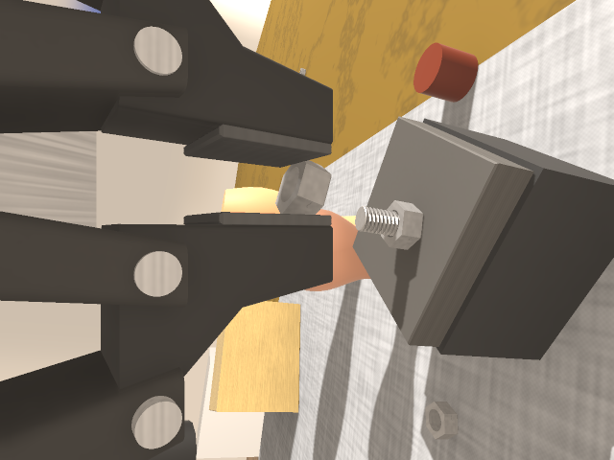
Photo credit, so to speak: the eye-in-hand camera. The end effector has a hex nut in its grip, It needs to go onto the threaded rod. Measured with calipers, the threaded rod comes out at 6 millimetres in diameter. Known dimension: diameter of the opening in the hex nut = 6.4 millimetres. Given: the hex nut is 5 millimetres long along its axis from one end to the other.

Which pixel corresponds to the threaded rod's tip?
[360, 218]

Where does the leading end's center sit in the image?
[315, 195]

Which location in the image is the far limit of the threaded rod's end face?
[355, 217]

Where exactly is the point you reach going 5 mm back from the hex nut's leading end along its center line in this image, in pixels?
[290, 184]

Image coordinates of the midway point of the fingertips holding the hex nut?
[304, 189]

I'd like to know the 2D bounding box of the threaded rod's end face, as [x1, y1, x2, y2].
[354, 205, 365, 230]

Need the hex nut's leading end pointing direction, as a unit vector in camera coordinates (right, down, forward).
[0.86, 0.31, 0.40]

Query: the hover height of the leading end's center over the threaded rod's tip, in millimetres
15.5

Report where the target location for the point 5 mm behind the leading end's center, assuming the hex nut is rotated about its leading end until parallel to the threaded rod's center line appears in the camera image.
[287, 190]

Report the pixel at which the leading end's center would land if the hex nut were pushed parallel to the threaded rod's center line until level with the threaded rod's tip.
[393, 208]

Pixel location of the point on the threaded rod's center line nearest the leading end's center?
[294, 207]

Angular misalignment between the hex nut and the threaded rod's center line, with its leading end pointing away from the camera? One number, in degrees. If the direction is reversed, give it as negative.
8

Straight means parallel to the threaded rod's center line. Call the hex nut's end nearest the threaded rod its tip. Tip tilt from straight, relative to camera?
8° away from the camera.

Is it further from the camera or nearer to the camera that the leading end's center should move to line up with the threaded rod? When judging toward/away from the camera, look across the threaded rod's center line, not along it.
further

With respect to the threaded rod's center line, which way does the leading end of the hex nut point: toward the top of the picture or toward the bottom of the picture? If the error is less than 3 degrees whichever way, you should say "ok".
down

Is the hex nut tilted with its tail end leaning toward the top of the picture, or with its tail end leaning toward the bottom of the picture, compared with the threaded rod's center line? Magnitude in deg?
11 degrees up
